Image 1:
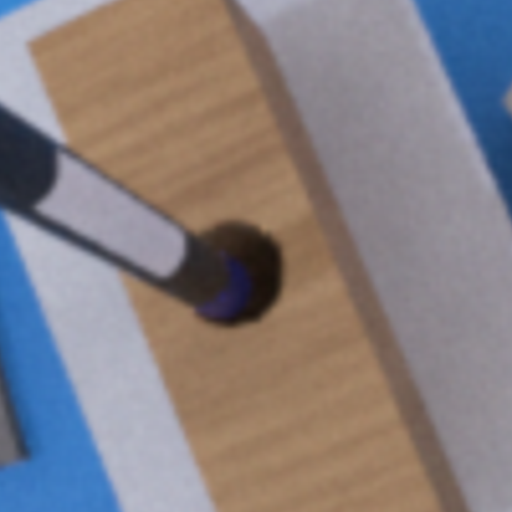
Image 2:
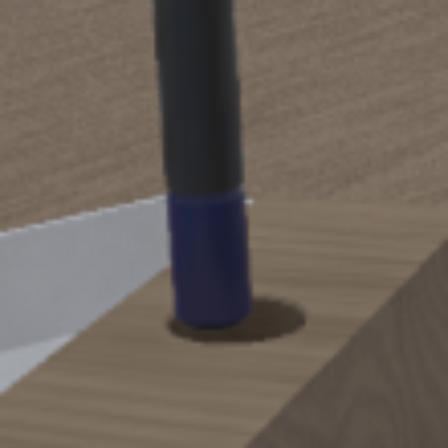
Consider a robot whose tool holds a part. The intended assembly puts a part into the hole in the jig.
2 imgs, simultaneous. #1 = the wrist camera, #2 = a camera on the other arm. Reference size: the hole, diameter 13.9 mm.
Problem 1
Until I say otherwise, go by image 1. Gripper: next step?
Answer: It's lined up and straight, so push it straight in.
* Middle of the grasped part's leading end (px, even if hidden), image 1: [221, 288]
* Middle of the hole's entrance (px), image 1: [232, 274]
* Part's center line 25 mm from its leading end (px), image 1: [179, 263]
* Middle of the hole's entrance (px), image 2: [236, 318]
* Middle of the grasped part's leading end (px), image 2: [213, 319]
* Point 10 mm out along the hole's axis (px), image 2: [231, 224]
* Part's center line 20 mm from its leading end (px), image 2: [201, 129]
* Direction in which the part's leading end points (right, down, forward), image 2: [0.08, 0.96, 0.28]
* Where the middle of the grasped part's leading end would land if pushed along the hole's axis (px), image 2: [214, 321]
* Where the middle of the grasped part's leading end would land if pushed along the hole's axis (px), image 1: [221, 288]
